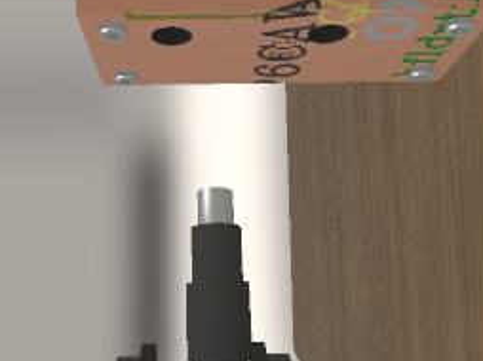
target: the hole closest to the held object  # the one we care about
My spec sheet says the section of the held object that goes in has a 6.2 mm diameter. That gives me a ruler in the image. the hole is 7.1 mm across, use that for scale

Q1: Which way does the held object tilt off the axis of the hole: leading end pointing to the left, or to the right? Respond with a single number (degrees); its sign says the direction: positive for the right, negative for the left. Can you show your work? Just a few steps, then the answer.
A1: Leading end at (215, 191)
20 mm back along its center line: (218, 310)
If it were straight, that would be at (217, 310)
The difference has a component of 0.7 px to the right
At about 6.09 px/mm, that's 0.7 / 6.09 = 0.1 mm
Its rear end leans asin(0.1 / 20) = 0° that way
Final answer: 0

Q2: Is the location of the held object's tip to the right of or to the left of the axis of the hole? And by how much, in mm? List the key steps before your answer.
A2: Leading end at (215, 191), hole at (171, 36)
Gap along the axis ≈ 27.1 mm
Pushed straight in, it lands at (211, 50)
Its miss has a component of 40.0 px to the right
Scale that way ≈ 5.44 px/mm
Offset = 40.0 / 5.44 = 7.4 mm
Final answer: 7.4 mm right

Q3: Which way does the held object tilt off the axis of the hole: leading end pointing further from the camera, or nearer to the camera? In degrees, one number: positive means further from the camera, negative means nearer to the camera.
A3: 1

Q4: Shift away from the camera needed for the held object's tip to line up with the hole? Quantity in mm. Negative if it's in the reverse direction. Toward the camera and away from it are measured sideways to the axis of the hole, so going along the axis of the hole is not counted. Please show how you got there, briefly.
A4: Leading end at (215, 191), hole at (171, 36)
Gap along the axis ≈ 27.1 mm
Pushed straight in, it lands at (211, 50)
Its miss has a component of 14.4 px further from the camera
Scale that way ≈ 2.41 px/mm
Offset = 14.4 / 2.41 = 6.0 mm
Final answer: -6.0
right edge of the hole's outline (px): (191, 36)
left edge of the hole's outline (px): (151, 36)
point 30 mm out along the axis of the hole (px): (171, 201)
